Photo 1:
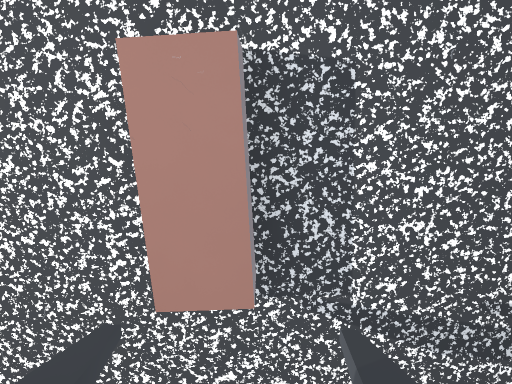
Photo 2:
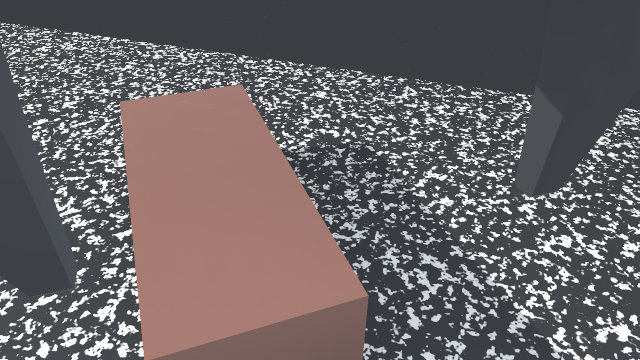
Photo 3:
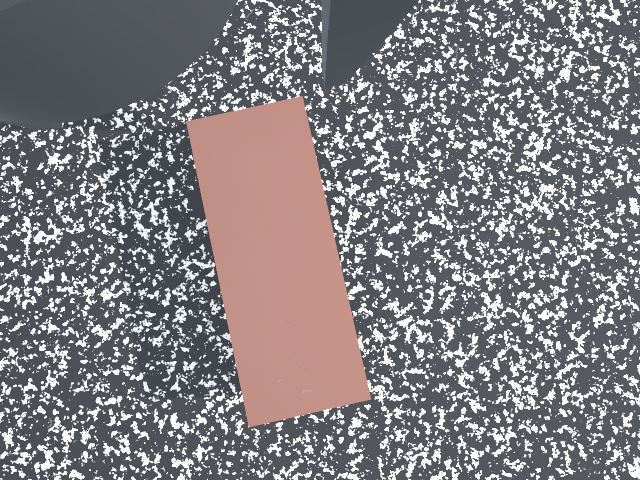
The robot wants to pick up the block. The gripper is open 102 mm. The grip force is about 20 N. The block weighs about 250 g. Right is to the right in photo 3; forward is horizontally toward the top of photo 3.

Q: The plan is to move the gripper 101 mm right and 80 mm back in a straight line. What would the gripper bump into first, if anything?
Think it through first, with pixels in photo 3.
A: Path of the gripper's tip: (192, 100) to (461, 310)
Height above the table: 60 mm to 60 mm
Nothing is in the way.
Answer: Nothing
